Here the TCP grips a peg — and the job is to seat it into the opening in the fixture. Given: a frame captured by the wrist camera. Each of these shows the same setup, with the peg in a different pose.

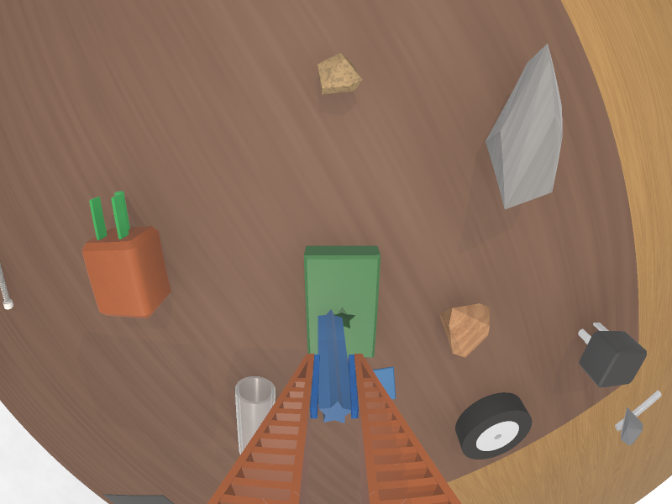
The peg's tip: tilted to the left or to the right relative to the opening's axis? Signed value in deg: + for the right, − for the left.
-3
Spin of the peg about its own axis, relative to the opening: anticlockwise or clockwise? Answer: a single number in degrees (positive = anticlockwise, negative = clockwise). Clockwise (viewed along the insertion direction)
-7
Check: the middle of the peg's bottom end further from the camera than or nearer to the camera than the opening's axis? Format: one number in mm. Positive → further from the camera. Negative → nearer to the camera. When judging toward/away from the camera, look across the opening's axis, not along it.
+0.1
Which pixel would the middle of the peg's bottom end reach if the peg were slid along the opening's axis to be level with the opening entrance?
(329, 319)

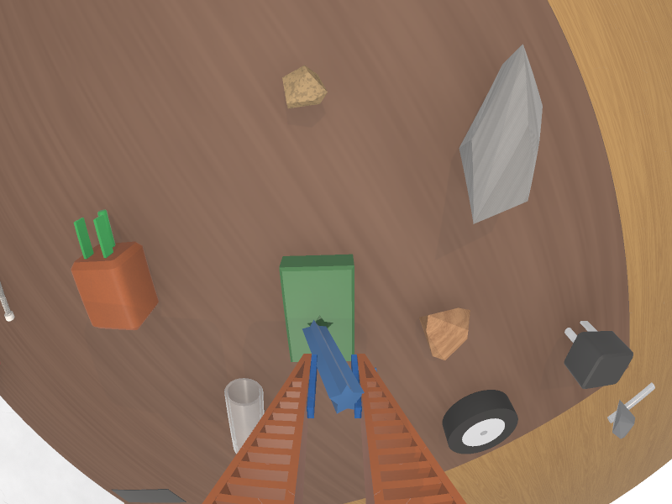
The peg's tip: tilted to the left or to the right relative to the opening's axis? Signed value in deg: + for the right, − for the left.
-12
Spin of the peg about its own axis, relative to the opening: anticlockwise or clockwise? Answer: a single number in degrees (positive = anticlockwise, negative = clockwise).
-2
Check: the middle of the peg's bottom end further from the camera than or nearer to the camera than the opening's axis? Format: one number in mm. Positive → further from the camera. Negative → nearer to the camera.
0.0
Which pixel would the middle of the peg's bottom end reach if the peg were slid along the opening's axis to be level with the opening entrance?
(314, 326)

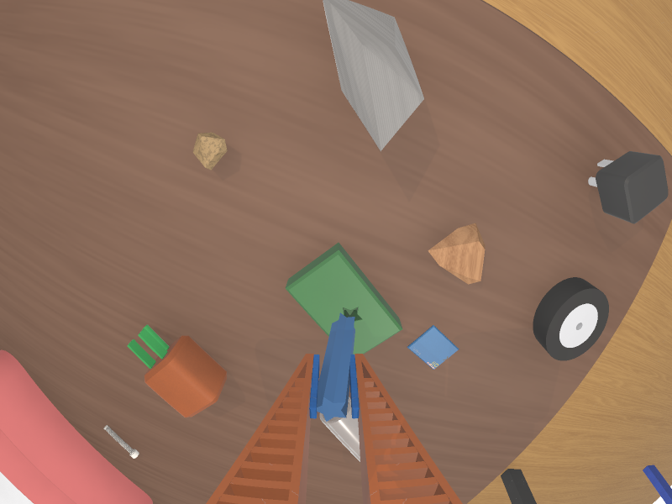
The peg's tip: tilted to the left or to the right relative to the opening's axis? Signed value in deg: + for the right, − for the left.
+5
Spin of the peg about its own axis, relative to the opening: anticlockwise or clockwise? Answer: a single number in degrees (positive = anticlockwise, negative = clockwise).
-16
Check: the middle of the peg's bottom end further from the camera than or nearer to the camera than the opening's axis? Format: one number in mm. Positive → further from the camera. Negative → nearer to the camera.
-3.6
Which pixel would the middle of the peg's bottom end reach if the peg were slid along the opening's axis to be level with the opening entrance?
(344, 310)

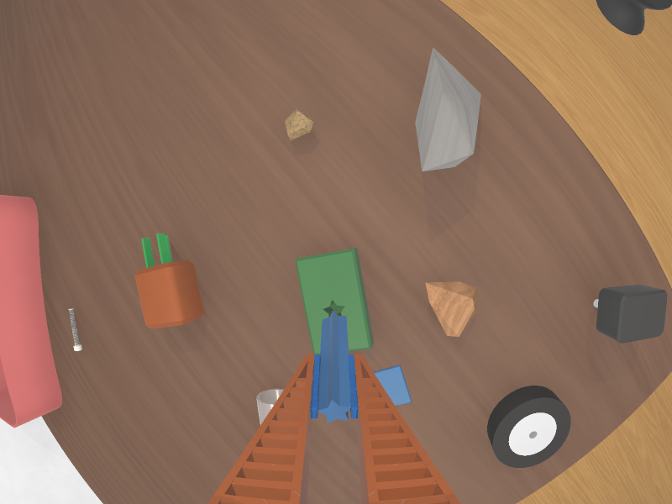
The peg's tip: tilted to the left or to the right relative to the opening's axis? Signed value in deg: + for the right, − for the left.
-11
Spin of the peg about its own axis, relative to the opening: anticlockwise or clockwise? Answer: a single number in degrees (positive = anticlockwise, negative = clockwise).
-2
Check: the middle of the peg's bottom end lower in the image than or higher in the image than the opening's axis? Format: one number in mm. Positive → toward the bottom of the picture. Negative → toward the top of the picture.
-1.1
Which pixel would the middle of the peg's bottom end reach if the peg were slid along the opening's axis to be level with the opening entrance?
(344, 309)

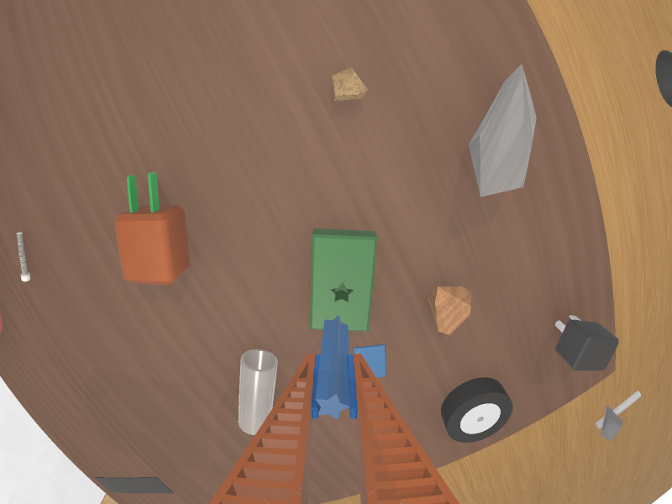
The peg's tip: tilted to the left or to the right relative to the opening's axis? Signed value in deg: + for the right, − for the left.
+1
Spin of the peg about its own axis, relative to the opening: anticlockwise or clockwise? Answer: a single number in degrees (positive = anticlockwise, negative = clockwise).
-12
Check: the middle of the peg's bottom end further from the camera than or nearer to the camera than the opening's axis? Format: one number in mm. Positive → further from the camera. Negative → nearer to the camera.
+4.1
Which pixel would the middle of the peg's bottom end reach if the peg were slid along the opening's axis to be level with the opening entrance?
(335, 300)

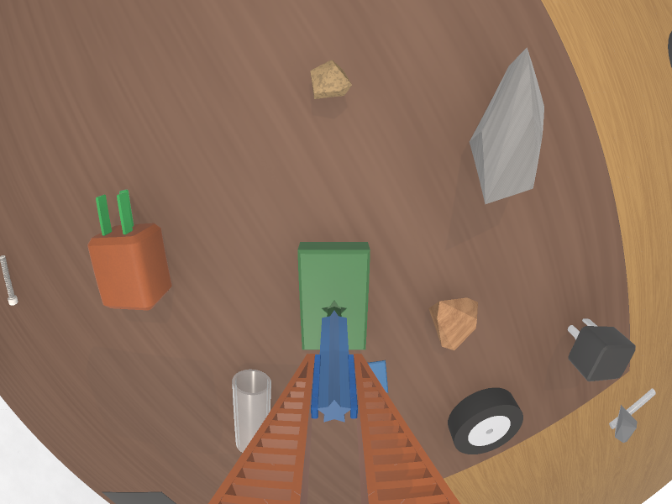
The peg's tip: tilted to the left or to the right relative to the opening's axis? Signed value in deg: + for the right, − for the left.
0
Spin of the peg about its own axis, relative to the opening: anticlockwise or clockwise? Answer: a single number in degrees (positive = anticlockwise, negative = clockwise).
0
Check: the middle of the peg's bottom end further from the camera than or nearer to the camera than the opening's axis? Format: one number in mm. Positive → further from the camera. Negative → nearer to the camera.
0.0
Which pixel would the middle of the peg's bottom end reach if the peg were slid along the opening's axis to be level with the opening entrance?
(334, 311)

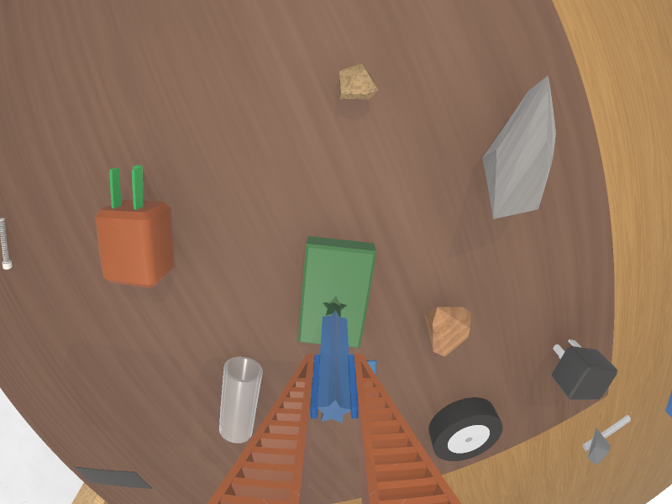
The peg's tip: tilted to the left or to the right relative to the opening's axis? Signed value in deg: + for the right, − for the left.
0
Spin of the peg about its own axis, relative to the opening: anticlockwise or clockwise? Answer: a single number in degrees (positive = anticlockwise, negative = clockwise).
0
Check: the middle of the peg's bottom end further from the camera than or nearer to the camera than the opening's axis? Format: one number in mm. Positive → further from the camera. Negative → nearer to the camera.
0.0
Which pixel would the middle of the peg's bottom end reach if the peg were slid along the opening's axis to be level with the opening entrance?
(334, 307)

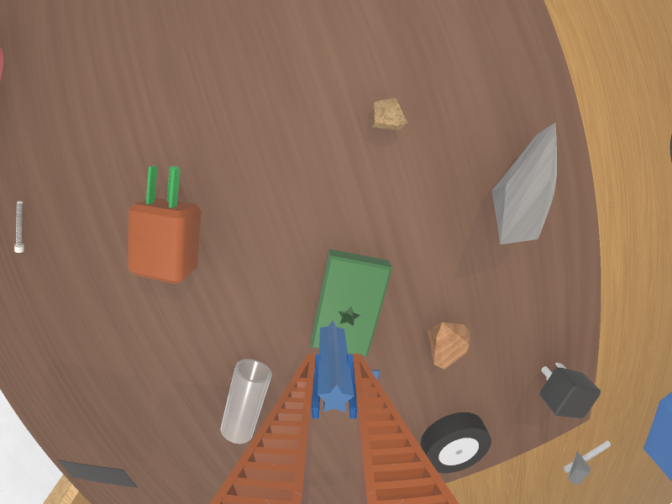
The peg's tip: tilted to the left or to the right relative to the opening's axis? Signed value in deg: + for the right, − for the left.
-1
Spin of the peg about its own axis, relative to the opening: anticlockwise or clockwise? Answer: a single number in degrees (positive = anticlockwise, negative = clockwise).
+8
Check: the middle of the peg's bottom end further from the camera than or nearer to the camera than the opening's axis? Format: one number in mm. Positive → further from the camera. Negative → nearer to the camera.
-4.2
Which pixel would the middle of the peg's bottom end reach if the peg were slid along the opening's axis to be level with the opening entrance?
(331, 310)
